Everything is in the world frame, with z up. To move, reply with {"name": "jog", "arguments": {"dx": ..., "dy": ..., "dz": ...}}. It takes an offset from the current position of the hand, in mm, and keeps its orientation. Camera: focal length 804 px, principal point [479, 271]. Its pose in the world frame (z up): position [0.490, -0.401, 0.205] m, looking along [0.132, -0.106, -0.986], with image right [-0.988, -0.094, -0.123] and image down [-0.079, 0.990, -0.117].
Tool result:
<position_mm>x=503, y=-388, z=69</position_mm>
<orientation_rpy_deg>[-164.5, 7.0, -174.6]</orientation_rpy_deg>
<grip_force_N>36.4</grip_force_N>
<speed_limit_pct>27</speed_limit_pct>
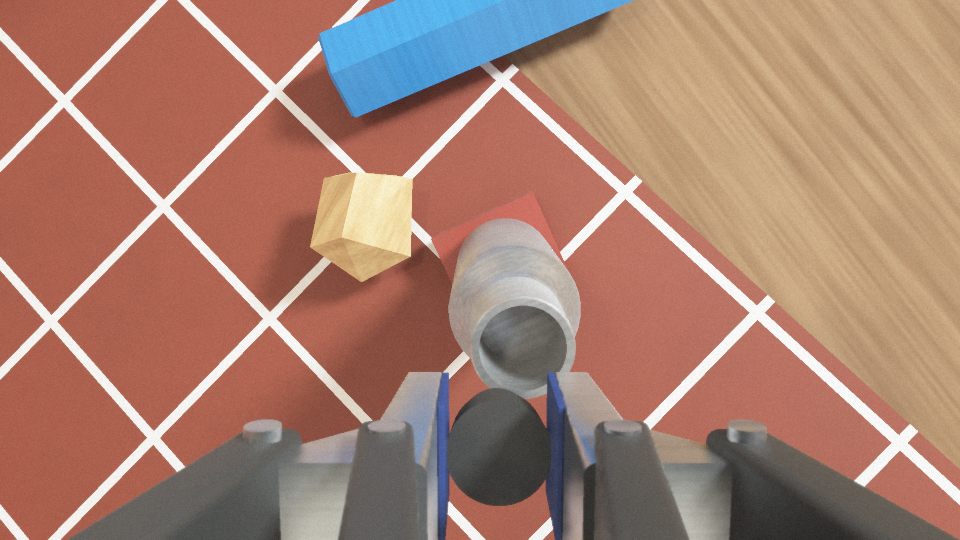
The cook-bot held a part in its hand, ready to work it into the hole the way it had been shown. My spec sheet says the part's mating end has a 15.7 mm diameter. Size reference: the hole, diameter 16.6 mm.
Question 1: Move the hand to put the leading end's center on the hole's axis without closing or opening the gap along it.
{"name": "jog", "arguments": {"dx": -4, "dy": -12, "dz": 3}}

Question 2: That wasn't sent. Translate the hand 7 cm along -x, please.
{"name": "jog", "arguments": {"dx": -70, "dy": 0, "dz": 0}}
